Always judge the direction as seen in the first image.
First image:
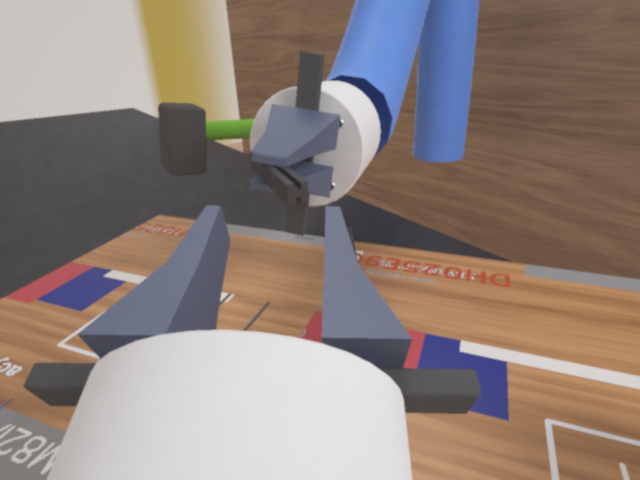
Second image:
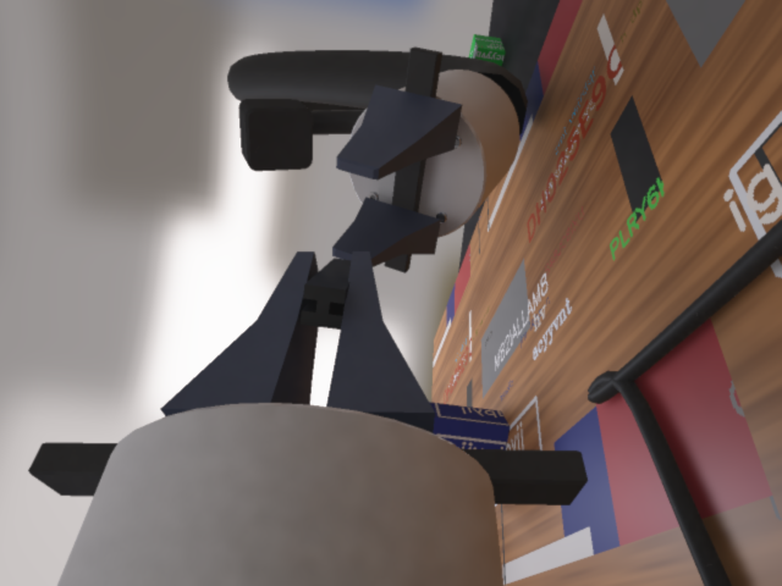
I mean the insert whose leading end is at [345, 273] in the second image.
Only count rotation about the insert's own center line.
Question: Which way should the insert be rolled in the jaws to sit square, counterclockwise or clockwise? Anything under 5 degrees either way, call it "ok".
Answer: clockwise
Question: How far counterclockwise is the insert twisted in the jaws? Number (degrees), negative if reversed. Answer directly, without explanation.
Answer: 7.9
